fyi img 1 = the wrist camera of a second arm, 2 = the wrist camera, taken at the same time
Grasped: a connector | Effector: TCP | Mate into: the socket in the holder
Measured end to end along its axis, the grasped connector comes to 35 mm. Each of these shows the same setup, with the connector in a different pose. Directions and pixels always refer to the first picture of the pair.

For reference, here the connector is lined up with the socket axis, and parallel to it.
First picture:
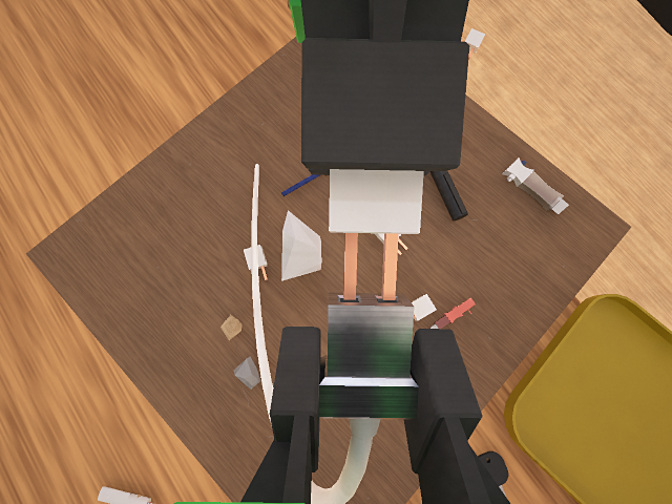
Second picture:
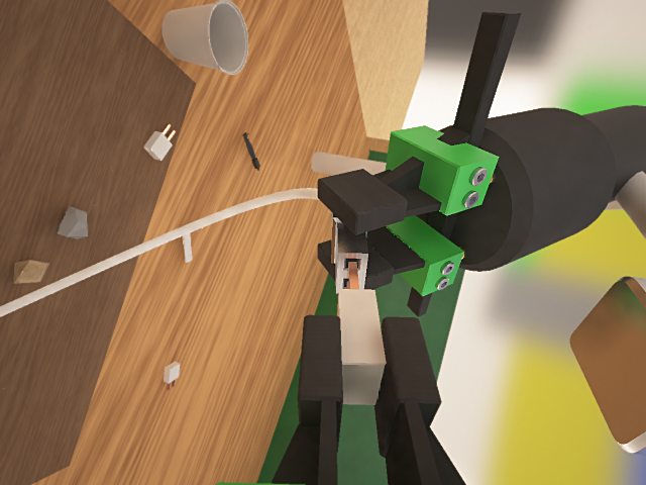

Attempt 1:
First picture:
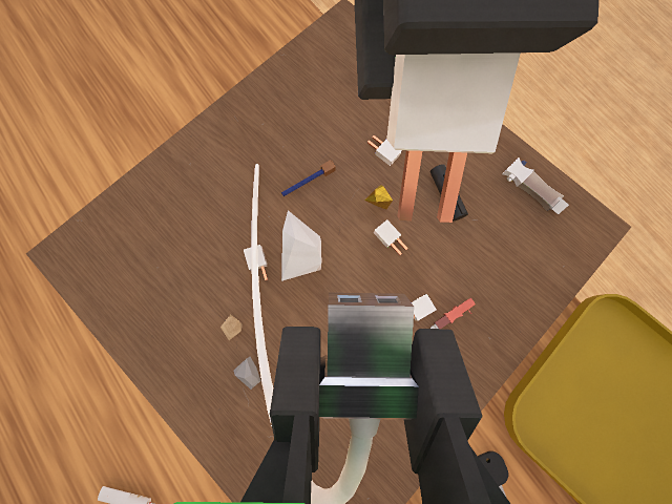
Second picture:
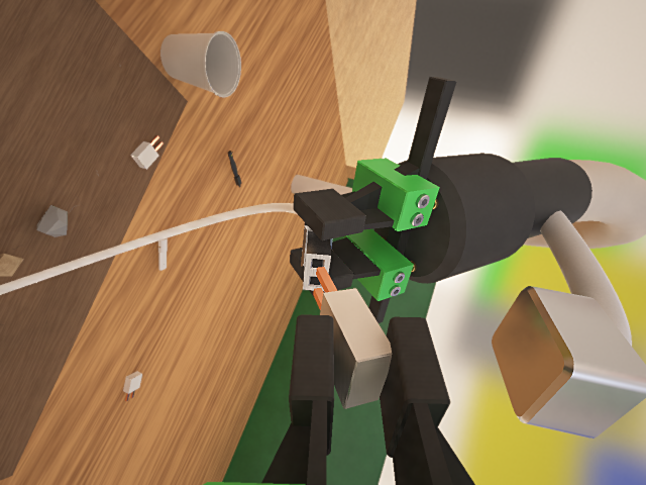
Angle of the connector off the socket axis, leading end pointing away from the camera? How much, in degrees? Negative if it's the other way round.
18

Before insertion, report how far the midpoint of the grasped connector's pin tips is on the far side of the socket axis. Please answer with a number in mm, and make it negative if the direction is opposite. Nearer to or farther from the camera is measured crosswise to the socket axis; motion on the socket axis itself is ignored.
2

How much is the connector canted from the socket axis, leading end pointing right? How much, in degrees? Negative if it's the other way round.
-4

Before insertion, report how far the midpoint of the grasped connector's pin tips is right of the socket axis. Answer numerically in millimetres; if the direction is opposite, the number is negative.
10

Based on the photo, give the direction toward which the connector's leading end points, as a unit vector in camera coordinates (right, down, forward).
[-0.04, 0.88, 0.47]
